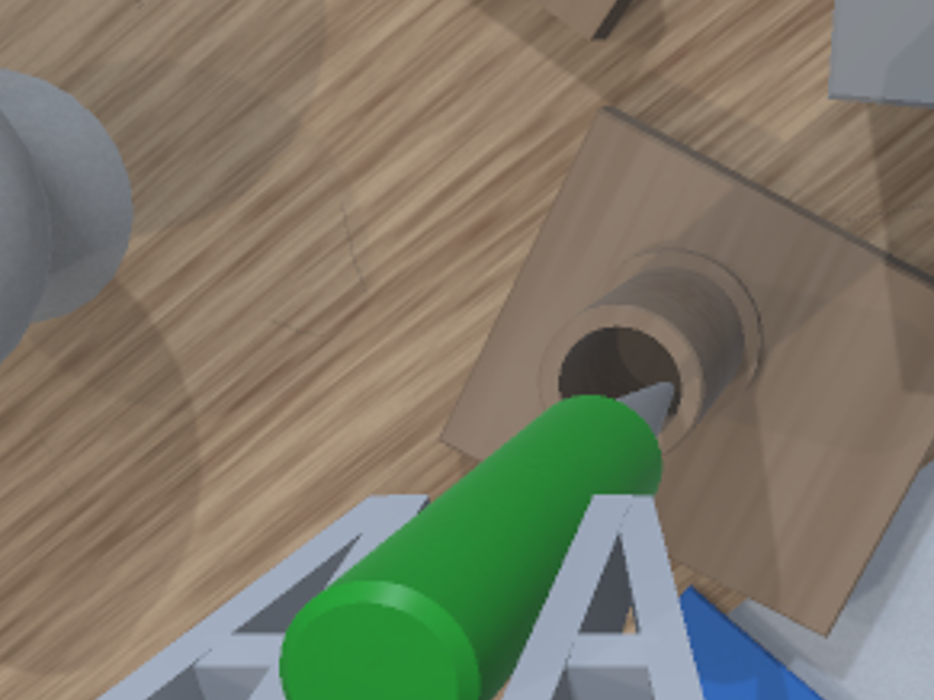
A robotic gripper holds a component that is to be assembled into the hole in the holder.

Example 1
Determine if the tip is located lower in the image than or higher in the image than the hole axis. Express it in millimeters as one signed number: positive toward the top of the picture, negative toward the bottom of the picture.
0.0
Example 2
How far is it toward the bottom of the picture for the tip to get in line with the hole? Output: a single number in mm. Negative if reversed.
0.0
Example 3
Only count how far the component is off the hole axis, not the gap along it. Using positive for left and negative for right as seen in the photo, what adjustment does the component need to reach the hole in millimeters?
+5.2 mm
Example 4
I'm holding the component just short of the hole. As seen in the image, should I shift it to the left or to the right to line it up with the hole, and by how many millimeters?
To the left, 5.2 mm
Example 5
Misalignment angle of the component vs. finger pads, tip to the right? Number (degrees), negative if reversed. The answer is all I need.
+2
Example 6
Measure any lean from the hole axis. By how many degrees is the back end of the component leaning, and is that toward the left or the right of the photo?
2°, toward the left.
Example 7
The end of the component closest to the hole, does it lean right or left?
It leans right.
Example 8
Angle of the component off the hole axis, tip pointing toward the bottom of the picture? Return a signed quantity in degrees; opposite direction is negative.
-1
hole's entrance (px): (620, 386)
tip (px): (666, 389)
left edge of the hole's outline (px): (558, 386)
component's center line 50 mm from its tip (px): (502, 553)
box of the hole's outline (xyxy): [558, 326, 681, 446]
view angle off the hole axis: 19°
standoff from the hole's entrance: 1.3 mm
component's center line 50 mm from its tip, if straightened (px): (523, 542)
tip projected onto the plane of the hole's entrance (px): (668, 386)
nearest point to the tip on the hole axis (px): (617, 389)
